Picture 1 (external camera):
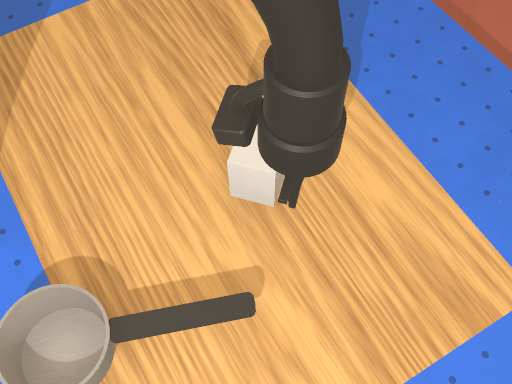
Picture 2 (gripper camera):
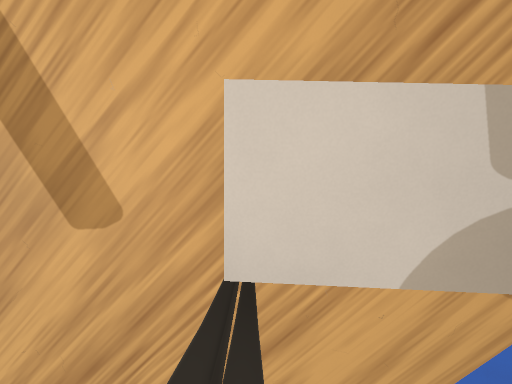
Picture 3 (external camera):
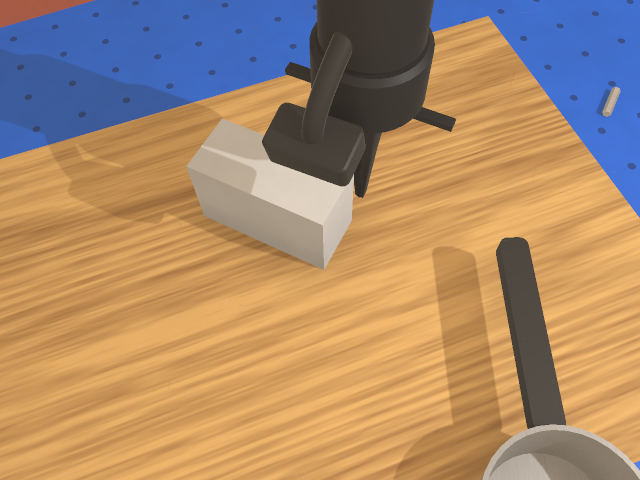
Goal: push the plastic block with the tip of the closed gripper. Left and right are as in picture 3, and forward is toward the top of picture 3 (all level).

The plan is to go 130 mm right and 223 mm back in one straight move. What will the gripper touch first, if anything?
The pan
